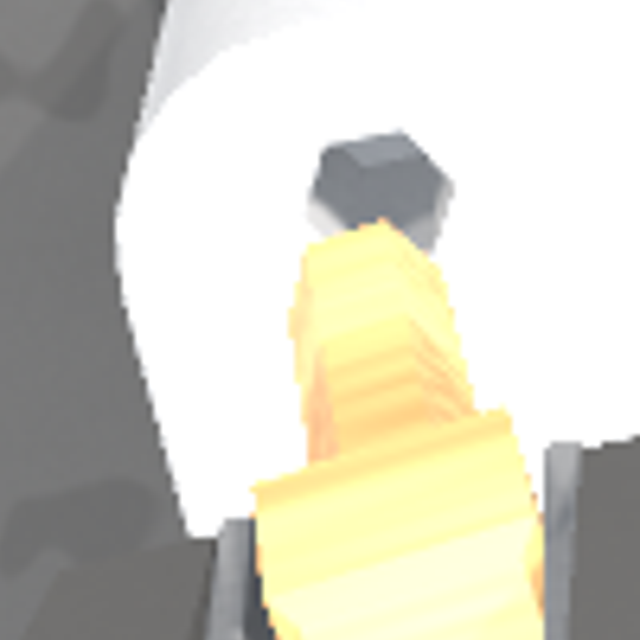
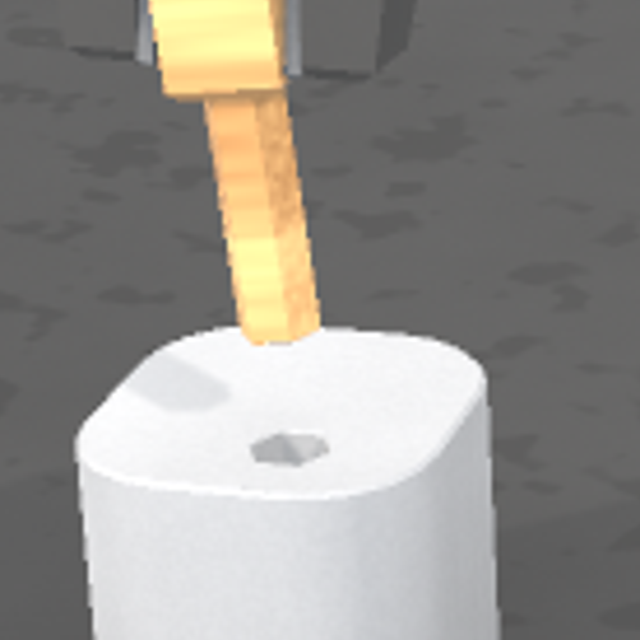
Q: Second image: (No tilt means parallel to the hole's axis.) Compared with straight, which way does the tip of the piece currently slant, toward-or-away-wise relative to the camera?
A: Toward the camera
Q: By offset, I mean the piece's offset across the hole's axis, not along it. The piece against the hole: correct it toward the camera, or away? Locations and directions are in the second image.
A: away
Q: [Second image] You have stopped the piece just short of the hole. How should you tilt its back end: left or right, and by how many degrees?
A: Right, 5°
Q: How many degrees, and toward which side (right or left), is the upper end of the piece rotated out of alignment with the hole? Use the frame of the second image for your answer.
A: 5° to the left
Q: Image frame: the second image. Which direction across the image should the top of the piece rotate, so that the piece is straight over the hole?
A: Right
